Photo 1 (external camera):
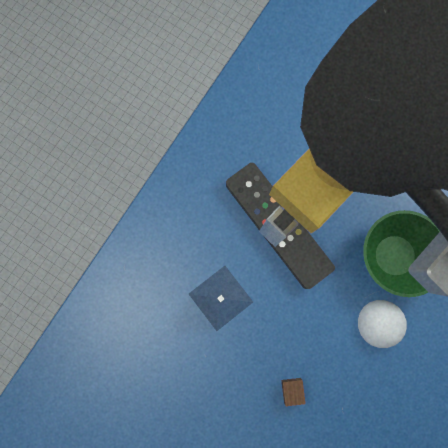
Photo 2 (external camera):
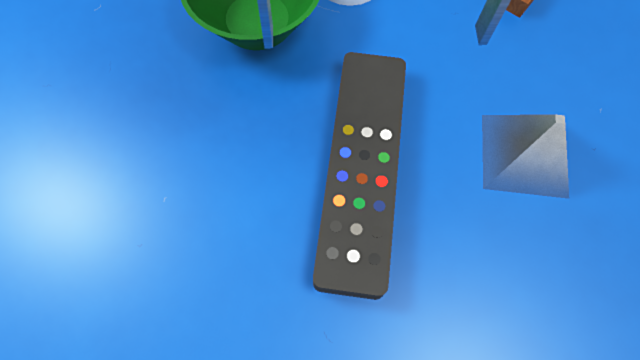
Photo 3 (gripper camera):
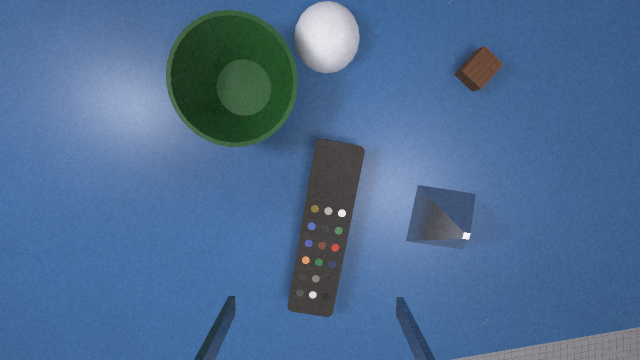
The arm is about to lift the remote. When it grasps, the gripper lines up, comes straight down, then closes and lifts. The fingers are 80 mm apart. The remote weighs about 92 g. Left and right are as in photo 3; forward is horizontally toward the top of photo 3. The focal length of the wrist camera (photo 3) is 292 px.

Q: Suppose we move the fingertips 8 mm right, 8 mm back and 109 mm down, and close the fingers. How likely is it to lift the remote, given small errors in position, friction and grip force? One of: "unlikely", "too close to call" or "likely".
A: unlikely
